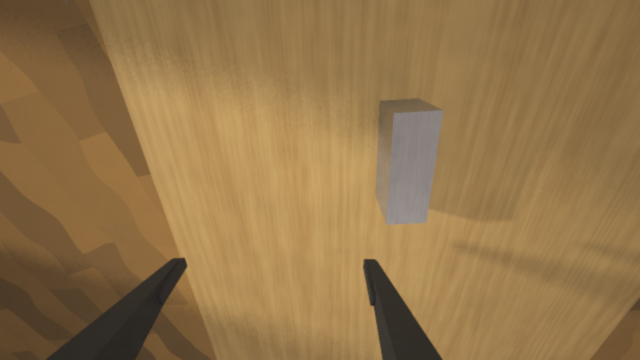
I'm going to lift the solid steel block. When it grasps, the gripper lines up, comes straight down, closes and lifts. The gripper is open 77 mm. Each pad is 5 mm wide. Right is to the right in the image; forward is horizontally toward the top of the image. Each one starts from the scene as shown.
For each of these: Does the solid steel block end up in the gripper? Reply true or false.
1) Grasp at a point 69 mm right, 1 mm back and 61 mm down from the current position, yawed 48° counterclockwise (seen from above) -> false
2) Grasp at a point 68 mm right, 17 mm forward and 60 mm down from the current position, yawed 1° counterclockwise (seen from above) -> true
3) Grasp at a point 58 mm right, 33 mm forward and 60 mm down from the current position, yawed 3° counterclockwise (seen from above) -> true
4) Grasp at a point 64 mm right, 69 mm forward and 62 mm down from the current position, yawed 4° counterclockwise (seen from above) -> false
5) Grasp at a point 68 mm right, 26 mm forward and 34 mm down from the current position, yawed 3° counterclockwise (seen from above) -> false
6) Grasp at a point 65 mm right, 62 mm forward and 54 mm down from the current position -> false
